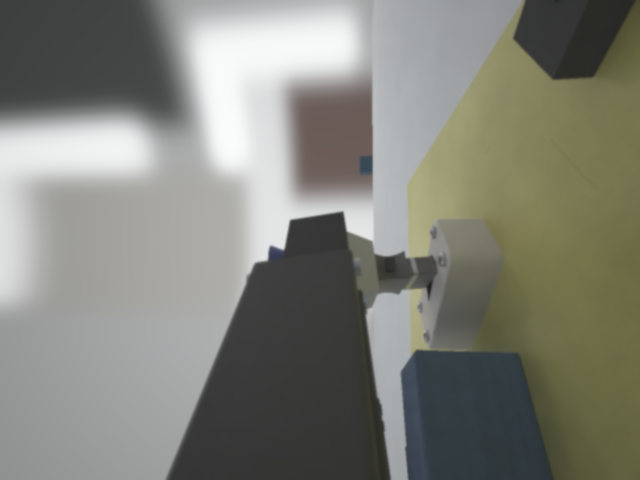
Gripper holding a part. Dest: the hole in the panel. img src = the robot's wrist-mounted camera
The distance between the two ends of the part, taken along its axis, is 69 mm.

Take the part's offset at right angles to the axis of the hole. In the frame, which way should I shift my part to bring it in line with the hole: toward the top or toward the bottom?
bottom

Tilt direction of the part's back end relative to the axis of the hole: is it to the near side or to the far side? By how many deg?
Near side, 4°

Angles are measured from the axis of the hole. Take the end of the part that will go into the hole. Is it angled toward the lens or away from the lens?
Away from the lens

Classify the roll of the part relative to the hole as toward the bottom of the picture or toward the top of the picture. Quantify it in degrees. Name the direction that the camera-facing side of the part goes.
Down, 28°

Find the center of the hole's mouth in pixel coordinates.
[430, 276]

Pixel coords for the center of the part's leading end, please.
[429, 272]

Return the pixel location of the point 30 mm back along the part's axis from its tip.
[363, 277]

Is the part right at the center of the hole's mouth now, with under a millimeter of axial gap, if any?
Yes

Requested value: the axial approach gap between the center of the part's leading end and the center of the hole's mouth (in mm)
1.0 mm

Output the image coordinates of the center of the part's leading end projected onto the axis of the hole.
[428, 276]

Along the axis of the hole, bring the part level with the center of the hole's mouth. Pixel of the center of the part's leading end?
[431, 272]
